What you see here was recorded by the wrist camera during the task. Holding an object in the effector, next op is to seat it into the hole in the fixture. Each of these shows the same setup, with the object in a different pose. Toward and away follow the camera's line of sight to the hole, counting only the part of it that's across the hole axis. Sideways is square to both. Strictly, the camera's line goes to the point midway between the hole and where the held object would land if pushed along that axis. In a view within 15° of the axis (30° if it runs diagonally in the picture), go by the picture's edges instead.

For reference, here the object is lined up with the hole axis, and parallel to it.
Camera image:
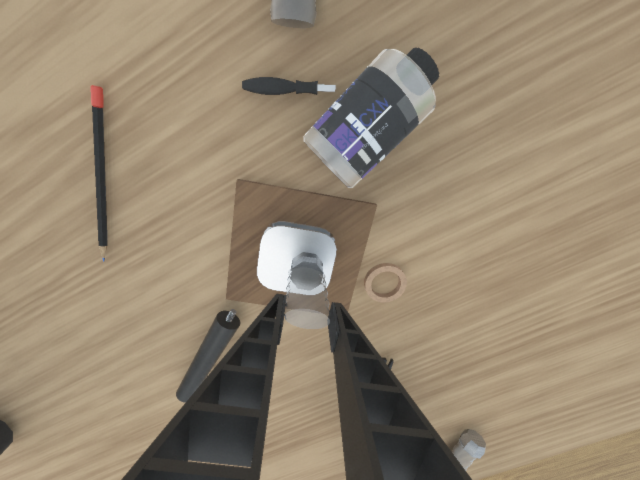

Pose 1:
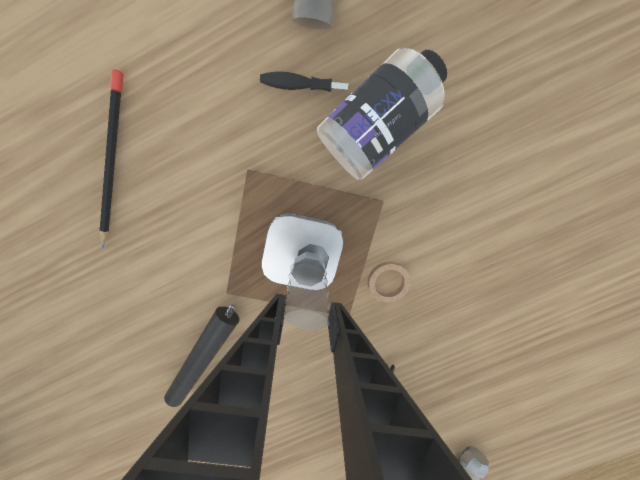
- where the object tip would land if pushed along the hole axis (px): [308, 262]
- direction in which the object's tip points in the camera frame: [0.02, -0.42, 0.91]

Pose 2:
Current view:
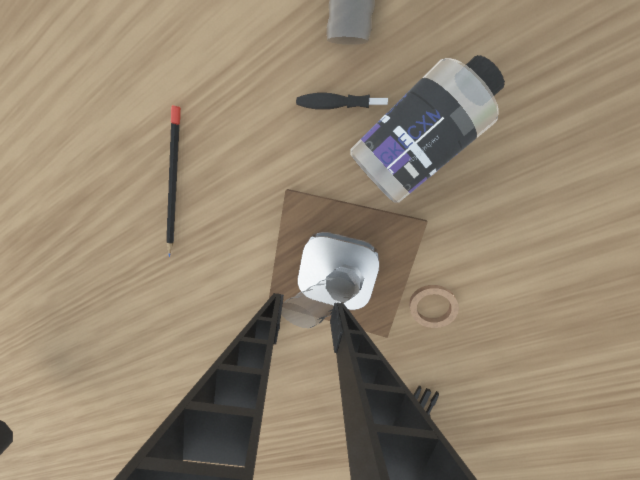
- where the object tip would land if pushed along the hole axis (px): [349, 277]
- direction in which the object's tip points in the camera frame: [0.58, -0.18, 0.80]

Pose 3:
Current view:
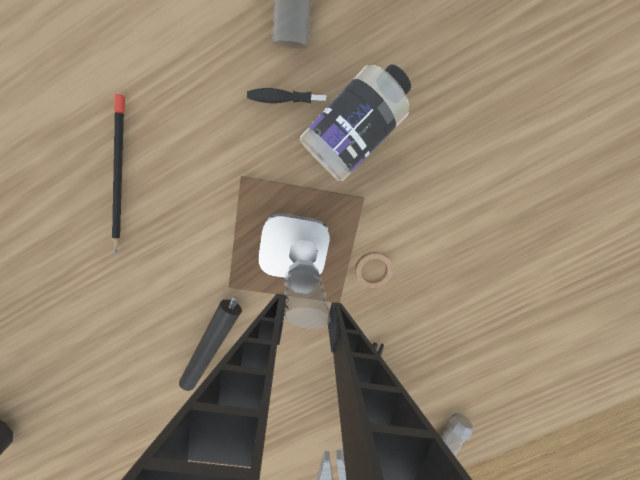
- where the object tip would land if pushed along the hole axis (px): [301, 258]
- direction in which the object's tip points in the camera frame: [-0.06, -0.29, 0.95]

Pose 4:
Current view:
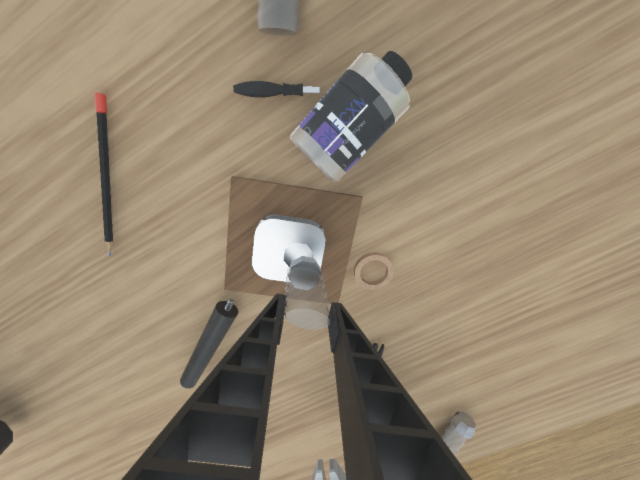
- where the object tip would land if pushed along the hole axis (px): [304, 257]
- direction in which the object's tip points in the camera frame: [-0.04, -0.35, 0.93]

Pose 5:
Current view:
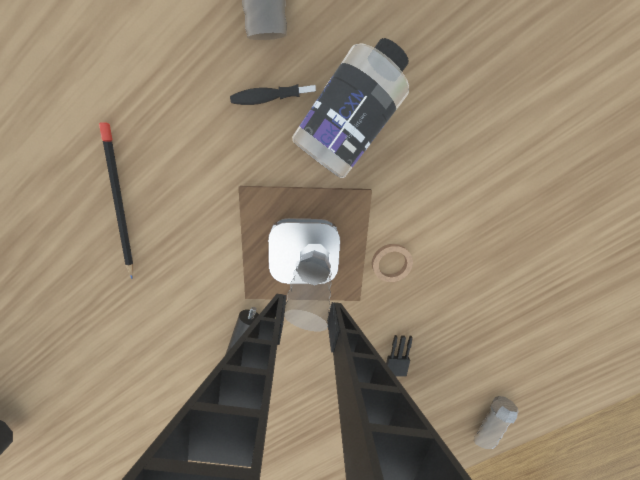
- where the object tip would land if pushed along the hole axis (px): [314, 252]
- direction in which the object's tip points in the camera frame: [0.10, -0.44, 0.89]

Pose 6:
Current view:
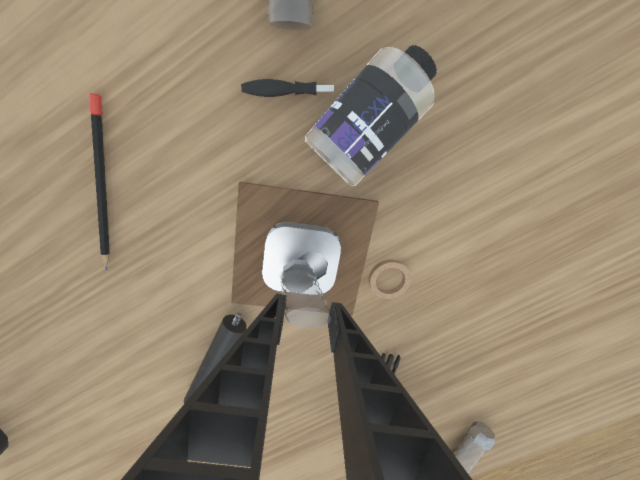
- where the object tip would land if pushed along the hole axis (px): [296, 269]
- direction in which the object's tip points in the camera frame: [-0.14, -0.30, 0.94]

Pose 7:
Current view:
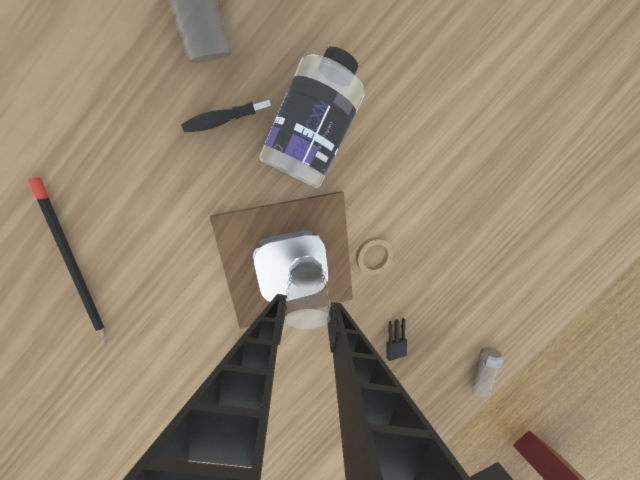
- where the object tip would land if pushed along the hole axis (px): [303, 261]
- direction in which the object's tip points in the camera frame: [-0.01, -0.35, 0.94]
